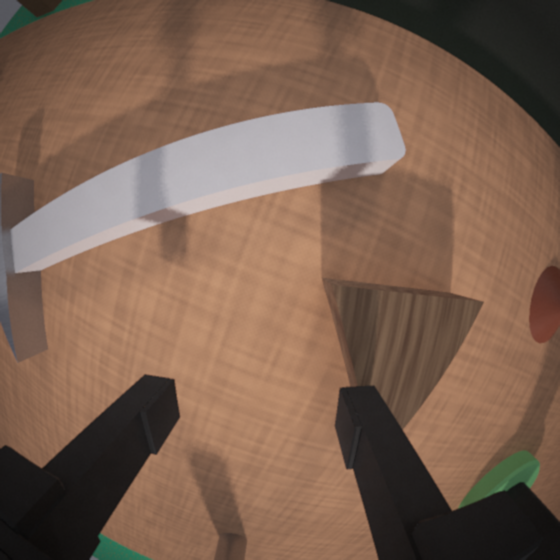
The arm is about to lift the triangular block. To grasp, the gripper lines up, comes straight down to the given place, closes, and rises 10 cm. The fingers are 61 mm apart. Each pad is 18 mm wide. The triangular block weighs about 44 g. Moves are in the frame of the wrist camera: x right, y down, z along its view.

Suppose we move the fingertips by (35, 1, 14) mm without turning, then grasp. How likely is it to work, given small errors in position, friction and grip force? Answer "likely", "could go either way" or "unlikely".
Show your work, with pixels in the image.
Open fingertips: (269, 391) and (404, 387)
Their height above the table: 16 mm
Way in: a finger hits the triangular block at (416, 397).
Answer: unlikely

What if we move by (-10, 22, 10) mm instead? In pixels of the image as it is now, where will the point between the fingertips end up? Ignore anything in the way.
(235, 438)

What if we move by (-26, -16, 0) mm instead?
(185, 364)

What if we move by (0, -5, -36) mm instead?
(241, 453)

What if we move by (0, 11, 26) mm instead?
(260, 402)

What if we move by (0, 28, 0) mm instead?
(257, 462)

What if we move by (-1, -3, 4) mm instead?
(252, 396)

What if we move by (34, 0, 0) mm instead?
(345, 404)
